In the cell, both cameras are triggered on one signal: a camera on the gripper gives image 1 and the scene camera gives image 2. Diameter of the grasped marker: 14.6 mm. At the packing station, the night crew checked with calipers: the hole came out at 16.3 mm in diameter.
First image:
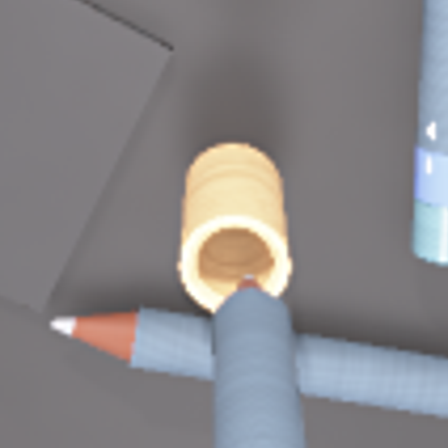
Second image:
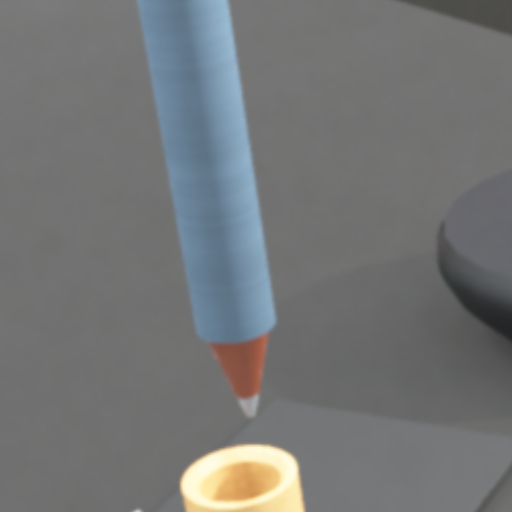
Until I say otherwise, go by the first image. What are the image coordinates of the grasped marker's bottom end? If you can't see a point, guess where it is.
(248, 277)

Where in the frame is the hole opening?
(234, 266)

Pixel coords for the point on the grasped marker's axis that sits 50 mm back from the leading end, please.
(257, 409)

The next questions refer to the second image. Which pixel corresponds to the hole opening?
(239, 476)

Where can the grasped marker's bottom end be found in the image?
(250, 415)

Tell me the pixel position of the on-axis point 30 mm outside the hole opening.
(216, 340)

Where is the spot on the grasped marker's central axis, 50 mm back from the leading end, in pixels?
(210, 170)

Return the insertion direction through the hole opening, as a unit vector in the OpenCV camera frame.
[0.08, 0.88, 0.47]

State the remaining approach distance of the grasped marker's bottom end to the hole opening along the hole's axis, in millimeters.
14.8 mm

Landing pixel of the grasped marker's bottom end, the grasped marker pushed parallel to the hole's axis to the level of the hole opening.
(261, 480)

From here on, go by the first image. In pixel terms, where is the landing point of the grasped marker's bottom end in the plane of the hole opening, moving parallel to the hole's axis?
(247, 246)

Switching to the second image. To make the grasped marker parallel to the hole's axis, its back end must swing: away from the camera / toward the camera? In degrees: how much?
away, 1°

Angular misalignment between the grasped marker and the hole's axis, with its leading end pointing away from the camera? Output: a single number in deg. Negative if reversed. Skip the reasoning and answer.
1

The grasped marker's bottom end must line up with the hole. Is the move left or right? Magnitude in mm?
left, 4.1 mm

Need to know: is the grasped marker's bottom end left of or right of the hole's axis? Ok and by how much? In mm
right, 4.1 mm

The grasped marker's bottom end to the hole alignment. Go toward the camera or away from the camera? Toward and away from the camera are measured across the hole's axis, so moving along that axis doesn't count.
away

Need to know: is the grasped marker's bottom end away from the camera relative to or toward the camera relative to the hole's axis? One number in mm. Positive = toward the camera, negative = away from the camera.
3.2
